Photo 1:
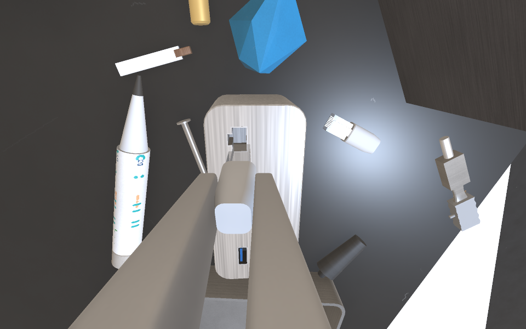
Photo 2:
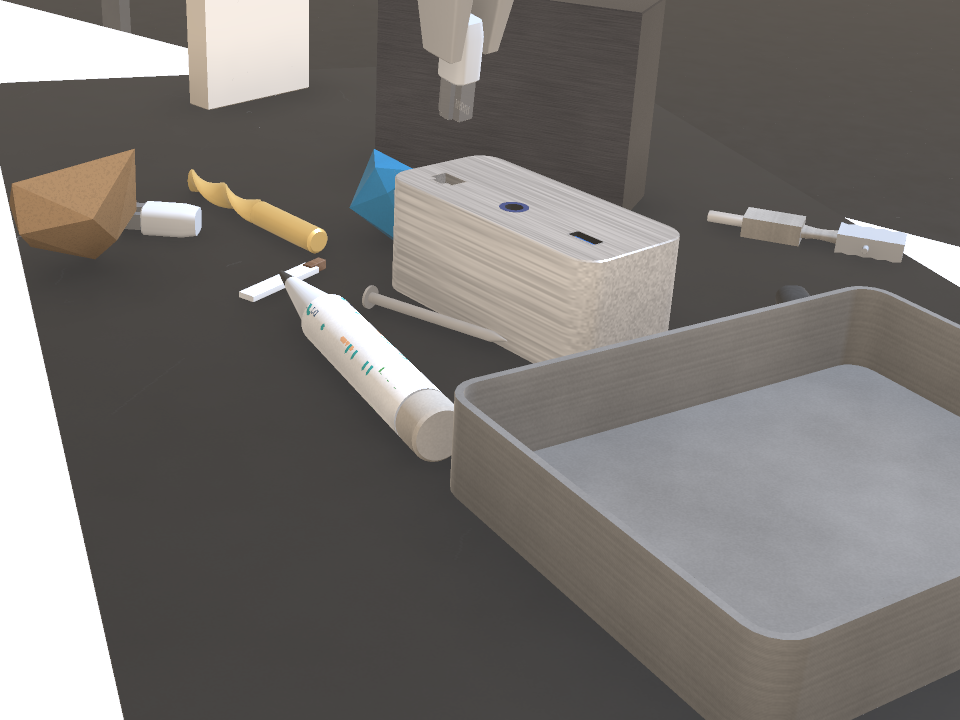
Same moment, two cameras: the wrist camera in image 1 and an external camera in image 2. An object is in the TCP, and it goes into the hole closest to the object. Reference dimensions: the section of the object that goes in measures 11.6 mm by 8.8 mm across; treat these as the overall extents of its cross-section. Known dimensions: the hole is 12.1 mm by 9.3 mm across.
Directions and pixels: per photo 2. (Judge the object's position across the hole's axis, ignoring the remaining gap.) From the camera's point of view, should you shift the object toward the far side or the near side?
The near side
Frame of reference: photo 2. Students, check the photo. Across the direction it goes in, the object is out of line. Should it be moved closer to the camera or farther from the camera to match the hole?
Closer
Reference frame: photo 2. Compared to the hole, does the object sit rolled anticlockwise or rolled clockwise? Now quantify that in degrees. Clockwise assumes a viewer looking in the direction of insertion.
1° anticlockwise
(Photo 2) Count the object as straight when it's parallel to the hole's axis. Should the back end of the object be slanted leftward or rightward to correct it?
It should be slanted leftward.
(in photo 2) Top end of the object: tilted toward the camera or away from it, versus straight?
Toward
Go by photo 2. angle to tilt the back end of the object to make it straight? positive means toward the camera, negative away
-10°
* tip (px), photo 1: (242, 156)
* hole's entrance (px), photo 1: (239, 139)
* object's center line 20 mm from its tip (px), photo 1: (238, 184)
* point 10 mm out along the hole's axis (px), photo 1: (239, 145)
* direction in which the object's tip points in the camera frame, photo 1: [0.00, -0.50, 0.86]
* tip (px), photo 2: (455, 114)
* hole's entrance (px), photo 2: (448, 179)
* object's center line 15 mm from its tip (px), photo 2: (458, 77)
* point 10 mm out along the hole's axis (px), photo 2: (449, 153)
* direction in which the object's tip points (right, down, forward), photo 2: [-0.09, 0.81, 0.58]
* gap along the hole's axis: 0.025 m
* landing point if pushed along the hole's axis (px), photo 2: (452, 178)
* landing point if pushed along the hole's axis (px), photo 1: (242, 139)
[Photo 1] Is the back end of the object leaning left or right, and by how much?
Left, 4°
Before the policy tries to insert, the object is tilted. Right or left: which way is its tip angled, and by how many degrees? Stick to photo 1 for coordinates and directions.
Right, 4 degrees
